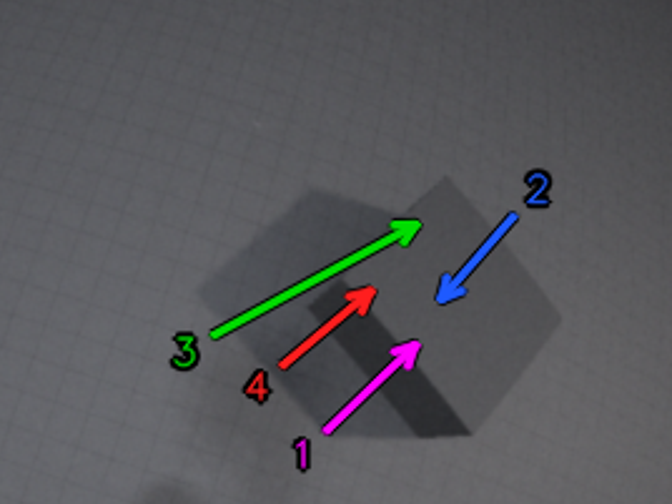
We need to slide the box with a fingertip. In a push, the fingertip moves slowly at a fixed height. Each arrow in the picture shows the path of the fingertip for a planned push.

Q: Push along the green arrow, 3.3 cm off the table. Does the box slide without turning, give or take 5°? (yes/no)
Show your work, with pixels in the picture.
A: The push goes from (213, 335) to (416, 224).
In the picture, it goes mostly right.
The center of mass is at (437, 311). Projected to the push's height, it's at (456, 302).
The push's line passes above the center of mass.
Pushing right, above the center of mass, turns it clockwise.
Answer: no
